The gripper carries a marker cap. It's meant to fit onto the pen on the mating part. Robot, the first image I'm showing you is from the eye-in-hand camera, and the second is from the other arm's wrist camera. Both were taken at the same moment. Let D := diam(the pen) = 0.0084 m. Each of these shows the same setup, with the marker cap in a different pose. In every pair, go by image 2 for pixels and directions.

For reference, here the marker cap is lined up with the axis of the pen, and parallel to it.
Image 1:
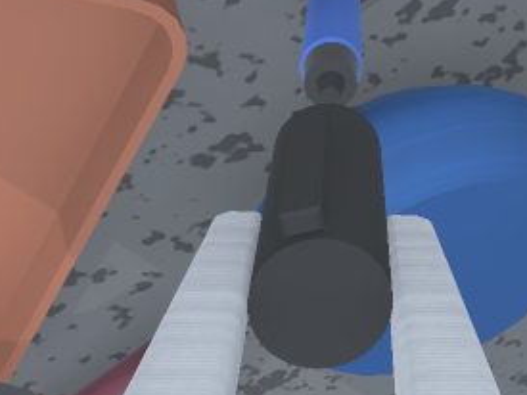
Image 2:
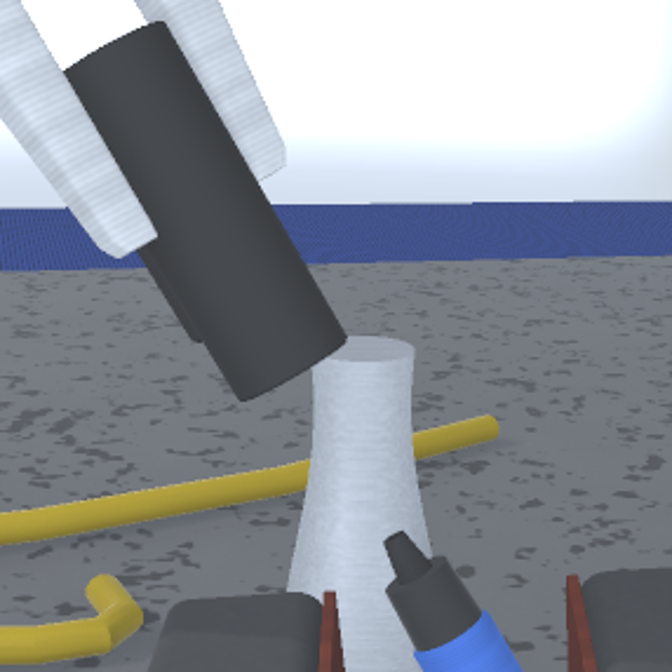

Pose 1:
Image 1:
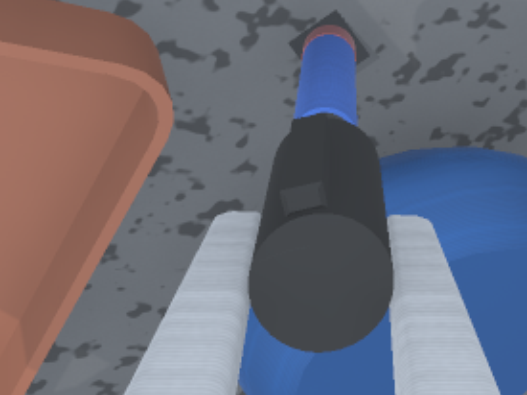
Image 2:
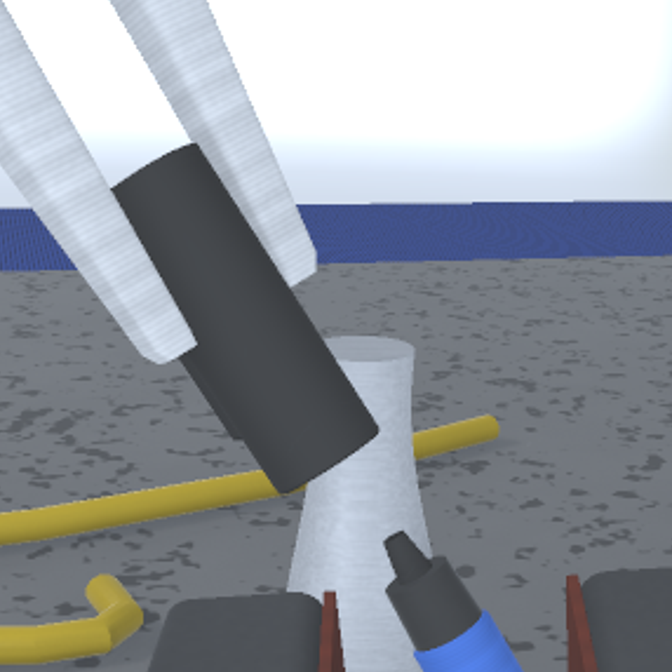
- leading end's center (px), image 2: (330, 462)
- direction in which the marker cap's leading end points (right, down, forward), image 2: [0.52, 0.82, 0.24]

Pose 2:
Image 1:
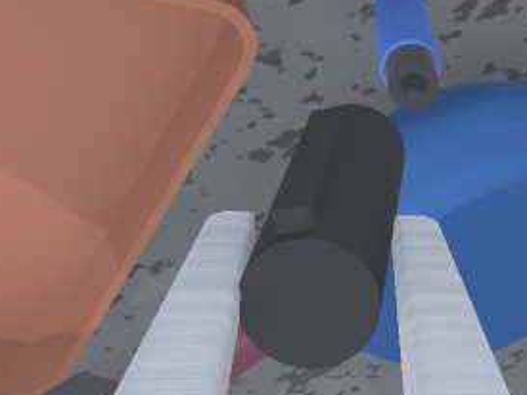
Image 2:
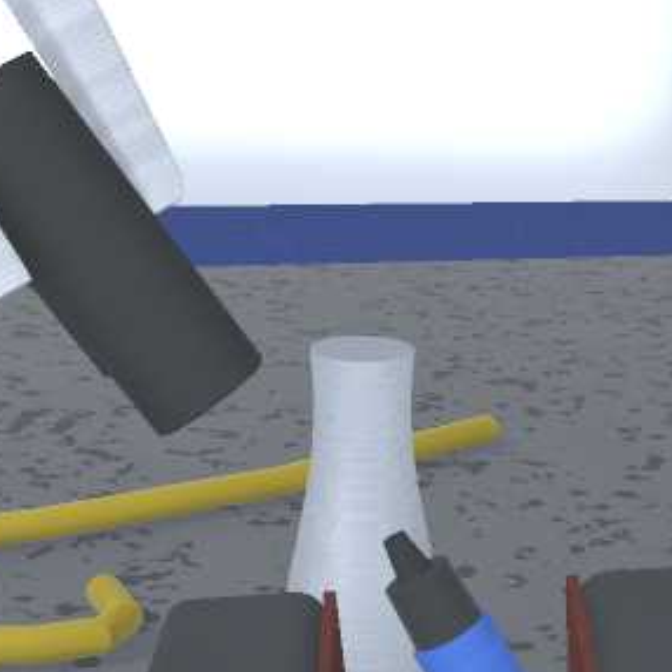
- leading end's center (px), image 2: (211, 397)
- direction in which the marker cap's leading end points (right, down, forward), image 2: [0.55, 0.75, 0.35]

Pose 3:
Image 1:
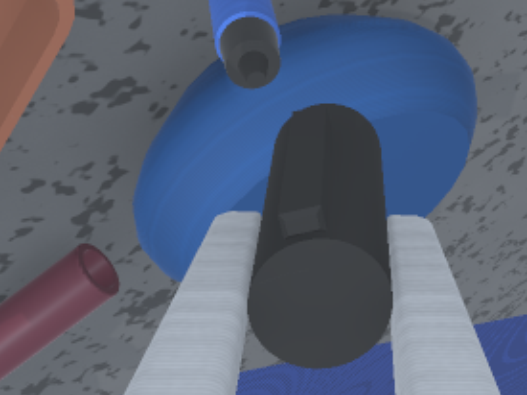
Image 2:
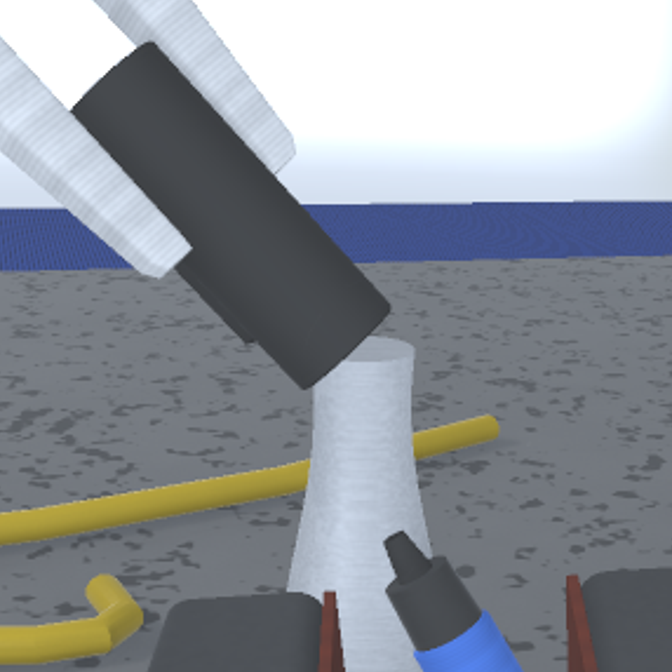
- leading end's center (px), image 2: (348, 349)
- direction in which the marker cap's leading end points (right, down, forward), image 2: [0.66, 0.70, 0.28]

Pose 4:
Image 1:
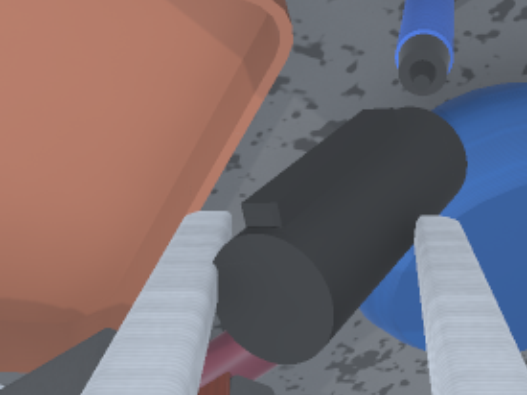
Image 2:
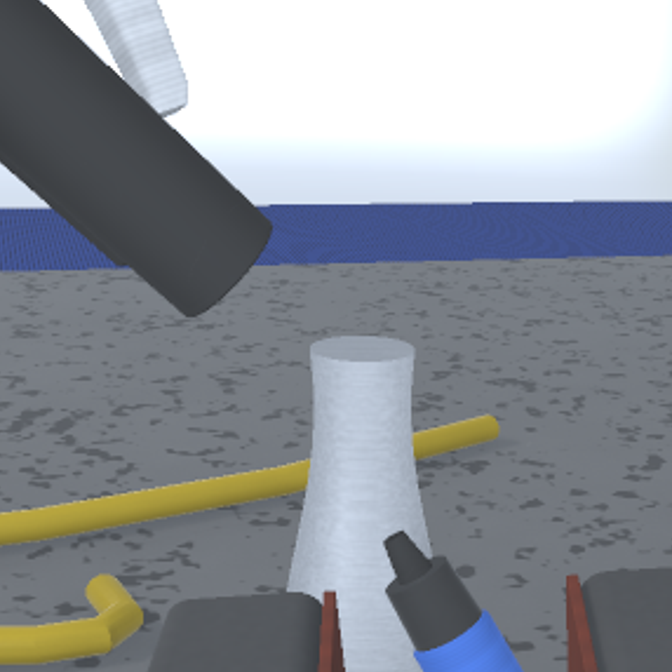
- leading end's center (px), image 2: (229, 270)
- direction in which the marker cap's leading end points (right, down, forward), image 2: [0.65, 0.58, 0.49]

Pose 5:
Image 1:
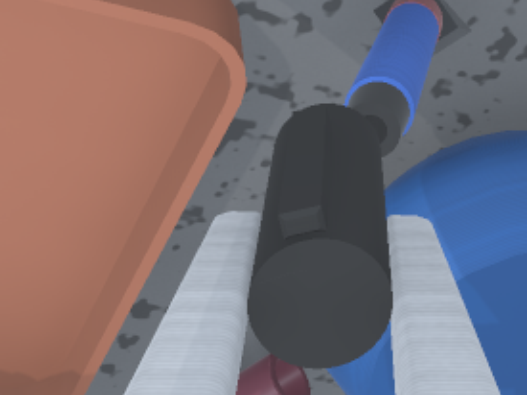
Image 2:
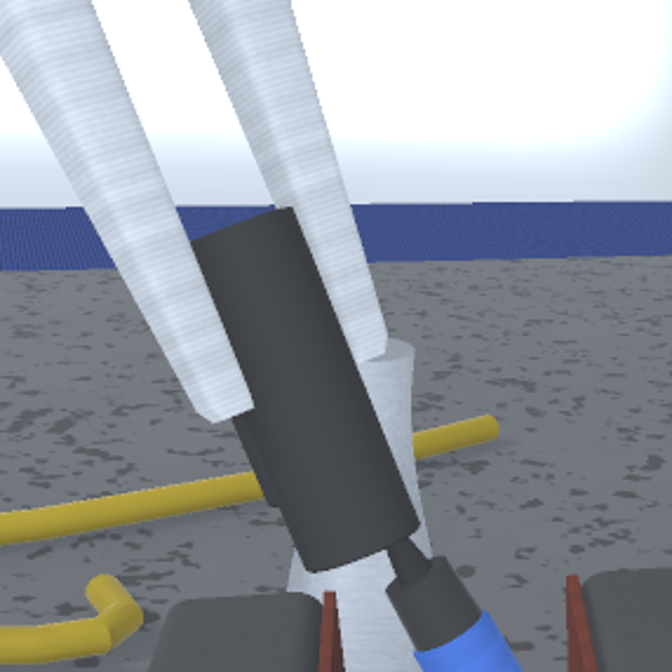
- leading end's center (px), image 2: (363, 548)
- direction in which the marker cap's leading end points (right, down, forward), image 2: [0.36, 0.91, 0.22]
